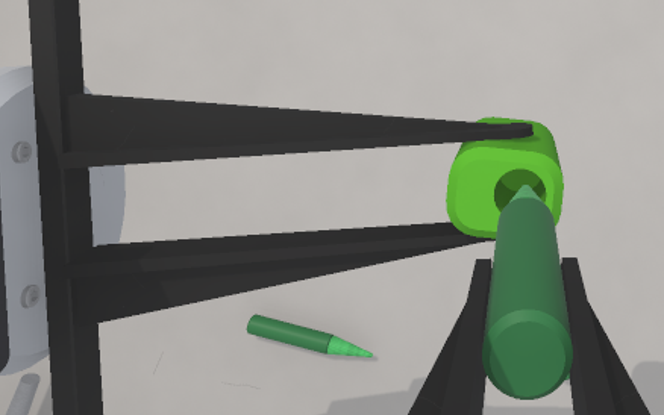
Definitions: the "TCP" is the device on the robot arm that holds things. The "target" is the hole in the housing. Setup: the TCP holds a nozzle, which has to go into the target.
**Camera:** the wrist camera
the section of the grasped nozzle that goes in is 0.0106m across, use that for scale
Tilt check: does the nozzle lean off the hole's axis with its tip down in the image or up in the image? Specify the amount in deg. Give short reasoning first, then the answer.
Tip at (525, 188)
50 mm back along its center line: (526, 270)
If it were straight, that would be at (526, 270)
The difference has a component of 0.0 px up in the image
At about 6.2 px/mm, that's 0.0 / 6.2 = 0.0 mm
Its tail end leans asin(0.0 / 50) = 0° that way
Final answer: 0°
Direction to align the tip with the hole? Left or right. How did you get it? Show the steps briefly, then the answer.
Tip at (525, 188), hole at (520, 194)
Gap along the axis ≈ 2.1 mm
Pushed straight in, it lands at (525, 186)
Its miss has a component of 5.8 px right
Scale that way ≈ 4.21 px/mm
Offset = 5.8 / 4.21 = 1.4 mm
Final answer: left
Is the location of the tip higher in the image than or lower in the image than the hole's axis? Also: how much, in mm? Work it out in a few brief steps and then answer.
Tip at (525, 188), hole at (520, 194)
Gap along the axis ≈ 2.1 mm
Pushed straight in, it lands at (525, 186)
Its miss has a component of 8.3 px up in the image
Scale that way ≈ 4.2 px/mm
Offset = 8.3 / 4.2 = 2.0 mm
Final answer: 2.0 mm higher
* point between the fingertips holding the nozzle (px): (526, 280)
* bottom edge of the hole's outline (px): (520, 221)
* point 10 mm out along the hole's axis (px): (519, 207)
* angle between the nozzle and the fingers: 0°
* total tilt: 0°
